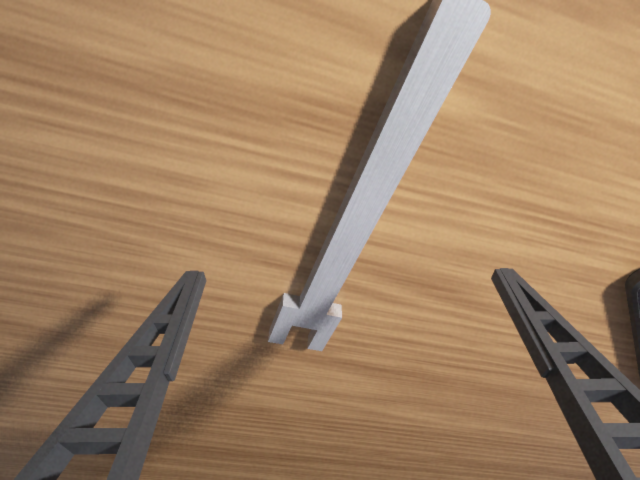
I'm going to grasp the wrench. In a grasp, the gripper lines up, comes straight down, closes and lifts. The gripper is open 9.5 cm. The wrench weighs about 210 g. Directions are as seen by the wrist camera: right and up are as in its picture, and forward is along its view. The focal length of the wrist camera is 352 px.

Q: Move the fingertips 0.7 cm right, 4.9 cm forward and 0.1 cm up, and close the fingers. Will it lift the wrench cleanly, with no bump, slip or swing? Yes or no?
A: Yes
